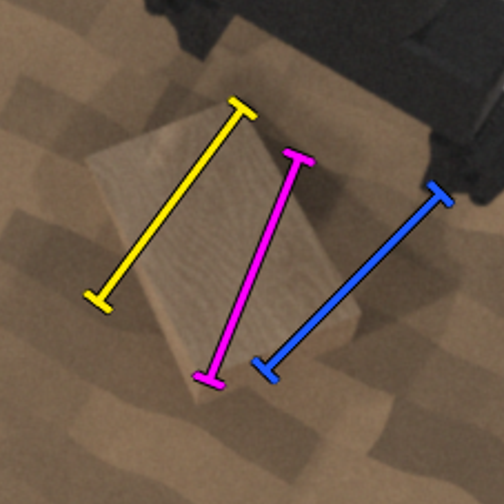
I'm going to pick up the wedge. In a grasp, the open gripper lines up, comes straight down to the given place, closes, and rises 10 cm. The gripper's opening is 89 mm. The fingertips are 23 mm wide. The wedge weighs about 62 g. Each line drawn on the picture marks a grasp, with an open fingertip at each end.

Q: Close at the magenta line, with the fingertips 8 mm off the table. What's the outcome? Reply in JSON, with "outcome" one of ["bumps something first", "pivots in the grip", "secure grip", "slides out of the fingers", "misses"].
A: {"outcome": "bumps something first"}
